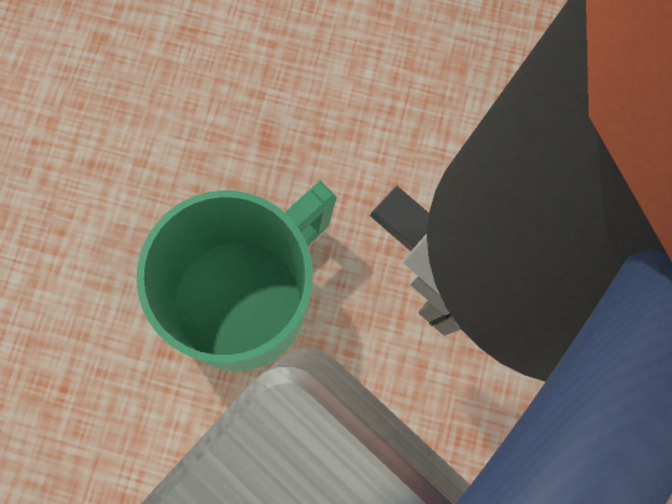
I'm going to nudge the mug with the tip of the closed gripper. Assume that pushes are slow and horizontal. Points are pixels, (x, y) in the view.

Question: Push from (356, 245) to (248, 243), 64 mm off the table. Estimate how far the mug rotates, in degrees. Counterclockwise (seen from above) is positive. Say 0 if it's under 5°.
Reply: 26
